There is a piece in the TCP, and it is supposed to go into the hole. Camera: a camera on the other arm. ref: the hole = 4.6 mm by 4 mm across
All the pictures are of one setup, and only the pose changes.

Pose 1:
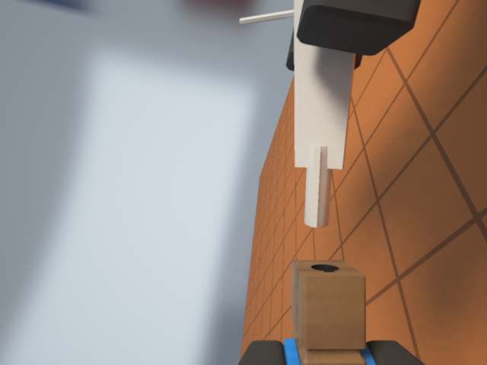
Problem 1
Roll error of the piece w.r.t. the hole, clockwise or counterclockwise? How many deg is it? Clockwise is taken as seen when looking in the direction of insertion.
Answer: clockwise, 24°

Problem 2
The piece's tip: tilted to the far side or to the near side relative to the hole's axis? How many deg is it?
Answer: far side, 10°
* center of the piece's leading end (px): [316, 224]
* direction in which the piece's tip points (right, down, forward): [-0.01, 0.99, 0.17]

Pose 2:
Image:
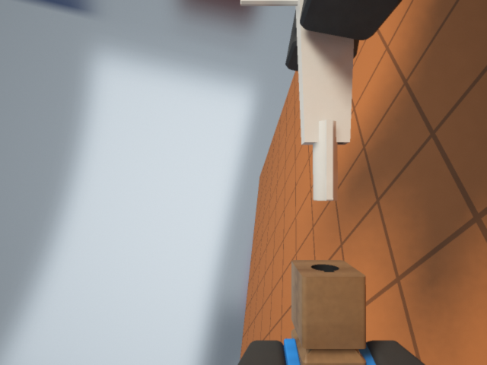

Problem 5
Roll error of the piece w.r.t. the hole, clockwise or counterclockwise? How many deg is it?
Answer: 0°

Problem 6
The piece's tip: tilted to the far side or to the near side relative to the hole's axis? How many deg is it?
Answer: 0°
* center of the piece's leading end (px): [325, 200]
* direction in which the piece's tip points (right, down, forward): [0.00, 1.00, -0.01]

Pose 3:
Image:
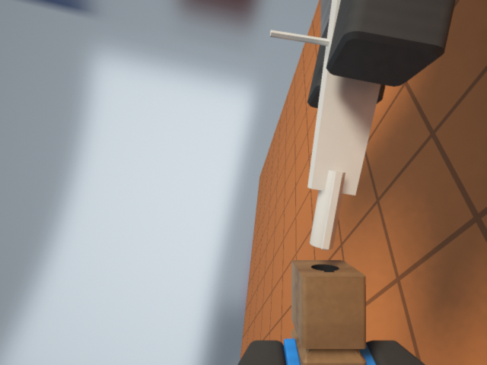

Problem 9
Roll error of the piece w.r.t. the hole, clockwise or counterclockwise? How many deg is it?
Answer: 0°

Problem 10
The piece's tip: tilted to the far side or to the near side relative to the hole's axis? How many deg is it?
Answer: far side, 4°
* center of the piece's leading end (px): [321, 245]
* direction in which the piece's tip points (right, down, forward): [-0.15, 0.98, 0.09]

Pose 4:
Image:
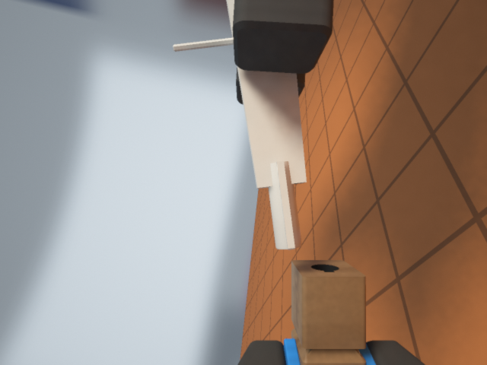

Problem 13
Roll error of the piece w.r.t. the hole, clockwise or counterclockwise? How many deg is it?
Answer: 0°

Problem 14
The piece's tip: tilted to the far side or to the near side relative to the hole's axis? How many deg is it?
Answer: near side, 1°
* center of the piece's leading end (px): [288, 247]
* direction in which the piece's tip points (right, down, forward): [0.12, 0.99, -0.05]

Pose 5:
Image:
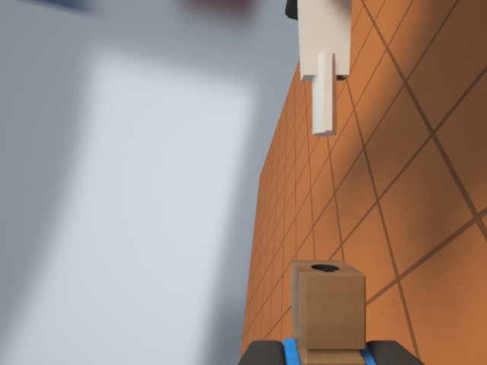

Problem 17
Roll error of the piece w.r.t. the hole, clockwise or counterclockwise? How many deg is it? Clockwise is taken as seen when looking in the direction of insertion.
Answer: 0°

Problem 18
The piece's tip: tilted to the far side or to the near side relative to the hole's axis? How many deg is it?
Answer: 0°
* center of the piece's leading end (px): [324, 134]
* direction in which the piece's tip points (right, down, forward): [0.00, 1.00, -0.01]

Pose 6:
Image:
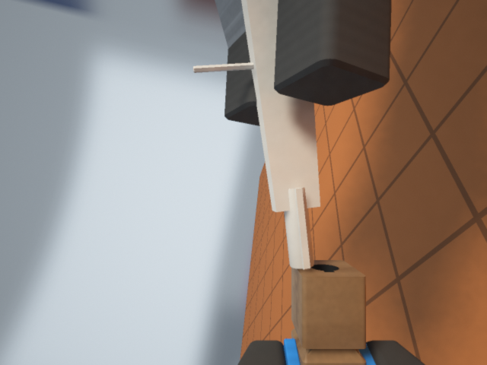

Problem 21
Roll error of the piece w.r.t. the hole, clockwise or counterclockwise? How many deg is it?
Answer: counterclockwise, 8°

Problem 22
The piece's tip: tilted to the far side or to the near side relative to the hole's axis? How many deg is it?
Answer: far side, 4°
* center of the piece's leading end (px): [301, 265]
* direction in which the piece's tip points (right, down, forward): [0.11, 0.99, 0.03]

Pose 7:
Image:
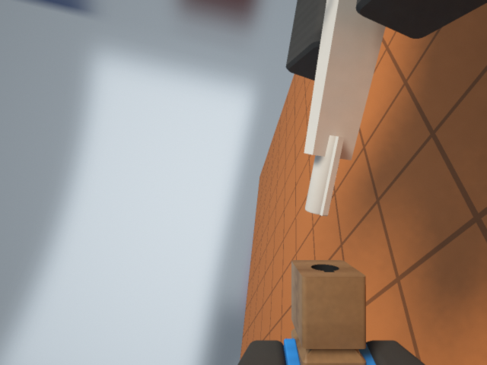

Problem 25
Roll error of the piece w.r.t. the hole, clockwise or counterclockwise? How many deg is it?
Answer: counterclockwise, 19°

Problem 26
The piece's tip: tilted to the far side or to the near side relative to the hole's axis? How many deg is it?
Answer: far side, 9°
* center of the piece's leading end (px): [316, 211]
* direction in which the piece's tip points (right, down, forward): [-0.15, 0.97, 0.18]

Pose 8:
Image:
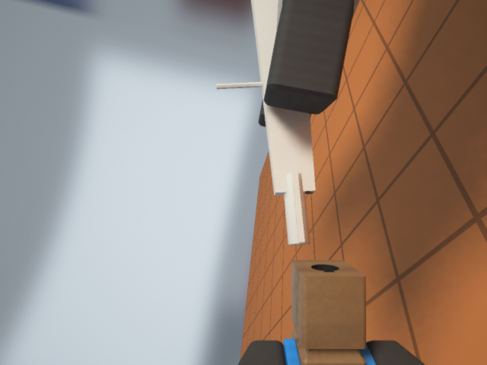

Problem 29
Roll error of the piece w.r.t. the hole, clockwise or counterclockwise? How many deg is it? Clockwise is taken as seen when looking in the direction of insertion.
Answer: 0°

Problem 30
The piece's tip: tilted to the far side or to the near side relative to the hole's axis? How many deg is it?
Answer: near side, 13°
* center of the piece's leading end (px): [299, 244]
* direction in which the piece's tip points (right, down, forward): [0.05, 0.97, -0.25]
